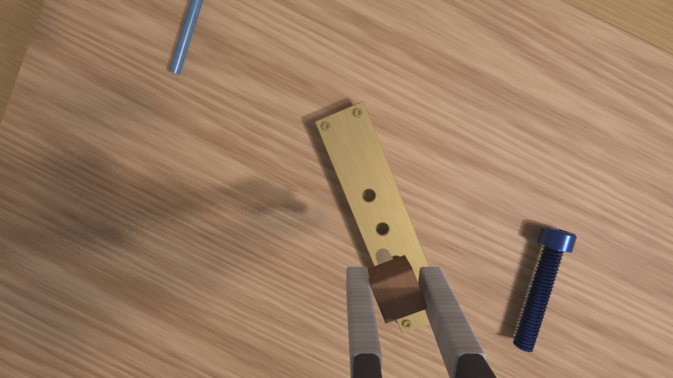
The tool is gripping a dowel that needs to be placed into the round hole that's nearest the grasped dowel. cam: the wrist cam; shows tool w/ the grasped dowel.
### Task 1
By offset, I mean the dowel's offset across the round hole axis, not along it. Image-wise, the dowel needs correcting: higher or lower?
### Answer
Higher

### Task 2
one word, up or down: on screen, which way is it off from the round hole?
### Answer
down

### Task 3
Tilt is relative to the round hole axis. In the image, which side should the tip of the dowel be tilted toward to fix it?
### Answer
Right

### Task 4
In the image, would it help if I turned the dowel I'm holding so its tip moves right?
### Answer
Yes

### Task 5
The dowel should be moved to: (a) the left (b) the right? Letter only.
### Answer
b

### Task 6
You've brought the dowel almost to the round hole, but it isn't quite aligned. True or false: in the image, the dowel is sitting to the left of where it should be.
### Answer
True

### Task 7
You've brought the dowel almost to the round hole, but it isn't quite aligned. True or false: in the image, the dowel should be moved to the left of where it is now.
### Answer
False

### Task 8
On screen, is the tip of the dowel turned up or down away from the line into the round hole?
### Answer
up

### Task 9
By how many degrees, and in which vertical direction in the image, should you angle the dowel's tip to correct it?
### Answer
3° down

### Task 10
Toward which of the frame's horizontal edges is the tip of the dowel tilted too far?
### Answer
Toward the top edge
